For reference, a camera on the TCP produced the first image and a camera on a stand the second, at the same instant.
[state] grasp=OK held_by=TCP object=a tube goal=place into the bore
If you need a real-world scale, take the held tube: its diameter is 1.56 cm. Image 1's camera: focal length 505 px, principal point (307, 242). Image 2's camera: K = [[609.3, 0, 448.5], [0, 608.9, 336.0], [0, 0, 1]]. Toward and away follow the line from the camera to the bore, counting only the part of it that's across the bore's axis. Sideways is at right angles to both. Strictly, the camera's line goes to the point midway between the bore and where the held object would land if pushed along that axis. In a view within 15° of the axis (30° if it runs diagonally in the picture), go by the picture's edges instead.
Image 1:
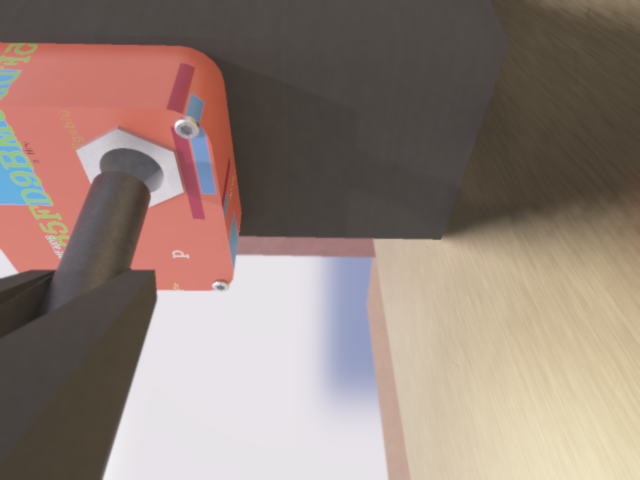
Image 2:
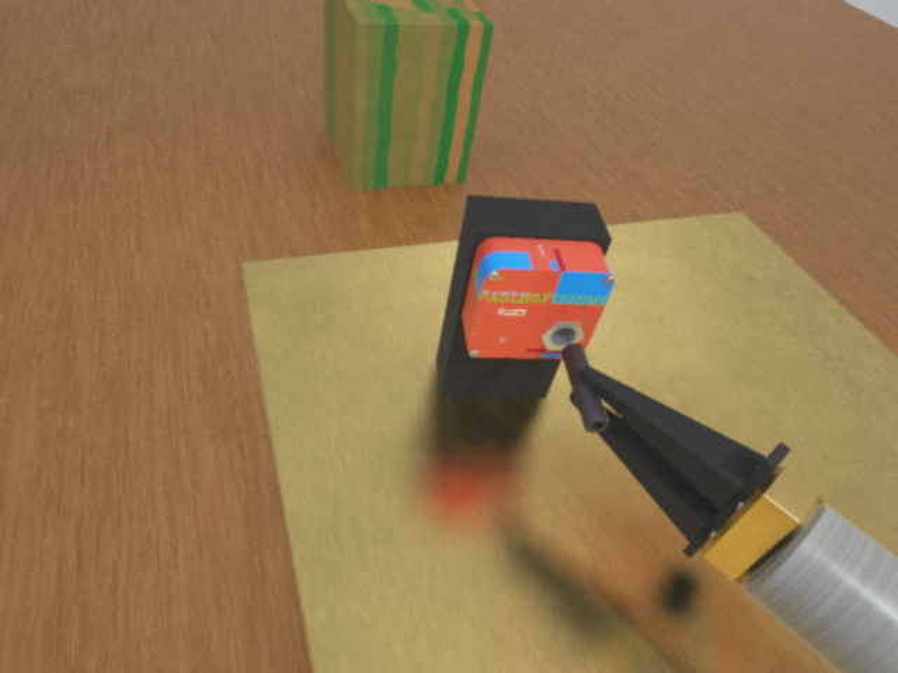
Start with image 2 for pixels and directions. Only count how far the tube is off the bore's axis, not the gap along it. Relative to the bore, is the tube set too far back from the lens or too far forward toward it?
Too far back from the lens, 2.6 mm.

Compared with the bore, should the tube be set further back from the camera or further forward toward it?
Further forward
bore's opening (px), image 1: (132, 172)
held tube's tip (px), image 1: (121, 192)
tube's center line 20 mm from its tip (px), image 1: (101, 249)
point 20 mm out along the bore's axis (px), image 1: (115, 223)
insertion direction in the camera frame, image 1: [0.01, -0.78, 0.63]
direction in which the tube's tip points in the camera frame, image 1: [0.02, -0.78, 0.63]
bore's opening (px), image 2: (563, 337)
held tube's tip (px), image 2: (572, 350)
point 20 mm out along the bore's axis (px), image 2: (570, 358)
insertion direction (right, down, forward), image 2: [-0.10, -0.73, 0.68]
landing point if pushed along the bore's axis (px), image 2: (568, 338)
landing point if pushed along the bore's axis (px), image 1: (131, 162)
